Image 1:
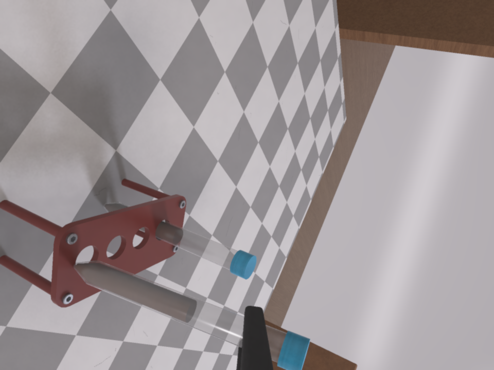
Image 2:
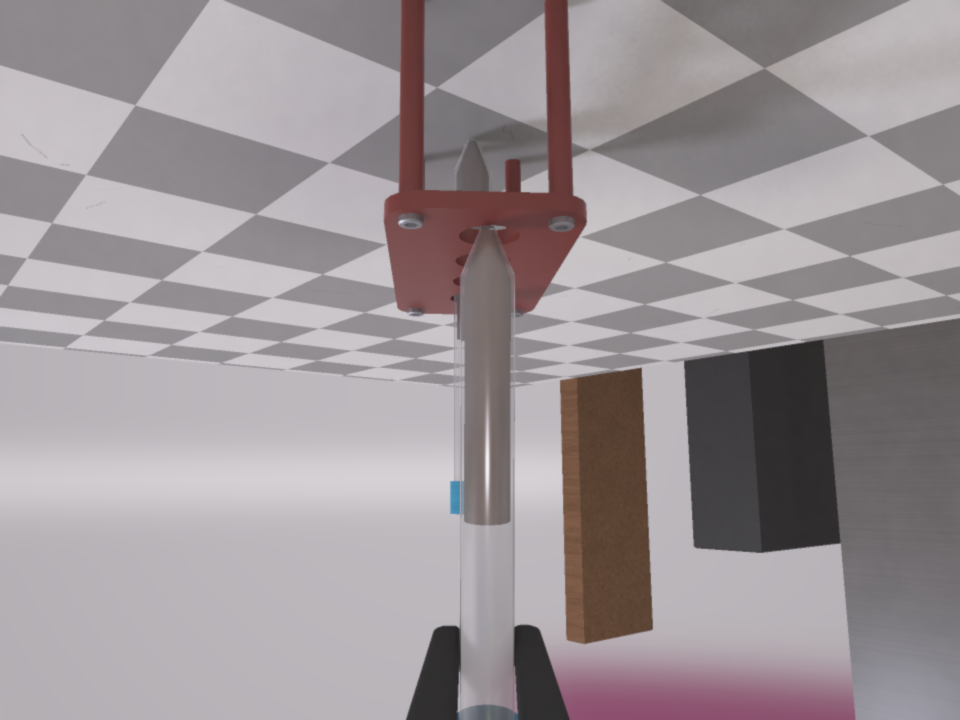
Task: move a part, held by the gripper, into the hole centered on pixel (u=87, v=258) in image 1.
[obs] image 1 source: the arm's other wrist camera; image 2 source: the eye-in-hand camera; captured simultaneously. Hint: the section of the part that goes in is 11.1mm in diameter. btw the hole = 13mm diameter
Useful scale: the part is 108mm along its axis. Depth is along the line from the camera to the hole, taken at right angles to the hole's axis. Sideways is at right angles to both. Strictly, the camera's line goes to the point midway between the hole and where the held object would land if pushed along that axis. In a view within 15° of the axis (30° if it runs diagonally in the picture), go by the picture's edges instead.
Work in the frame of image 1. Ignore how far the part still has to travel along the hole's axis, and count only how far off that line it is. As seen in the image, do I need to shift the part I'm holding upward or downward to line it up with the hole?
upward
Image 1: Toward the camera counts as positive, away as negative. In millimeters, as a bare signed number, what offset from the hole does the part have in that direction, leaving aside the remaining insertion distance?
4.5
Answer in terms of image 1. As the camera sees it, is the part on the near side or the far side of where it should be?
the near side
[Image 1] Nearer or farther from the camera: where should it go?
farther
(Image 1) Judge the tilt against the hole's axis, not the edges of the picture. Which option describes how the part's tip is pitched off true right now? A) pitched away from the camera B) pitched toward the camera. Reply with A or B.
B
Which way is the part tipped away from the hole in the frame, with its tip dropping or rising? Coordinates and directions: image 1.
dropping
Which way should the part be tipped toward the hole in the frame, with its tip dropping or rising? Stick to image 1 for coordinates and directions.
rising
